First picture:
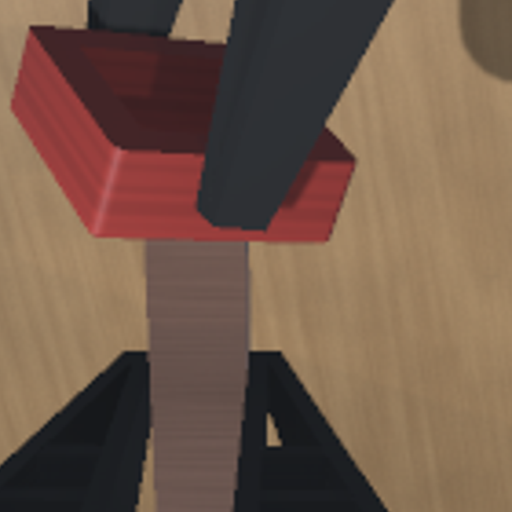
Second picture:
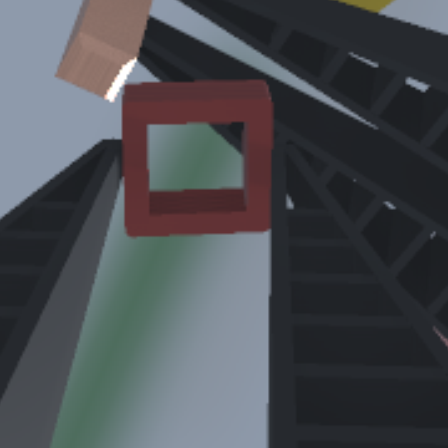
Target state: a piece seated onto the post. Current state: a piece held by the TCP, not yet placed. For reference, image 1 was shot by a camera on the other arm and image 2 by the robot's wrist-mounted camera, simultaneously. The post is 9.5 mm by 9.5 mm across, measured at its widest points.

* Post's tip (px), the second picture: [94, 72]
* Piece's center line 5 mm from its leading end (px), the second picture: [197, 161]

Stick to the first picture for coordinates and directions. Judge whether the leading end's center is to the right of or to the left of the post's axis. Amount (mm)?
3 mm left

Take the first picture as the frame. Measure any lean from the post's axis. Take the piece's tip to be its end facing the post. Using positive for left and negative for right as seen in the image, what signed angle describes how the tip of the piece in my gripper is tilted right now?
17°
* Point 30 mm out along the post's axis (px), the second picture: [50, 210]
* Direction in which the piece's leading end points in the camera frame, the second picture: [-0.10, -0.31, 0.94]

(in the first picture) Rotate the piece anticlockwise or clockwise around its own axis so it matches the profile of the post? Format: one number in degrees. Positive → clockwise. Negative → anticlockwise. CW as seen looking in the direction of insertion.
27
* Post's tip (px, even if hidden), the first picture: [195, 140]
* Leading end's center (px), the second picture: [195, 146]
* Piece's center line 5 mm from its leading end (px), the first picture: [182, 121]
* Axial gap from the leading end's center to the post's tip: 5 mm
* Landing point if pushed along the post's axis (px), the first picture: [168, 225]
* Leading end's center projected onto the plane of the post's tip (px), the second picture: [199, 127]

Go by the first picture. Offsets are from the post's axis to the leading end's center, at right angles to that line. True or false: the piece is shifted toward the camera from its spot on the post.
True

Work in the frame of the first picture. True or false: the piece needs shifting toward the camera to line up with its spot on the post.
False
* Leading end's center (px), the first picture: [166, 174]
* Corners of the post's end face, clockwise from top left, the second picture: [82, 47], [123, 66], [105, 97], [64, 79]

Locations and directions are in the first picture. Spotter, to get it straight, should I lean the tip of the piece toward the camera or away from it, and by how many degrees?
Toward the camera, 2°
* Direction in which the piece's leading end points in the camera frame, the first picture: [-0.29, 0.87, 0.41]
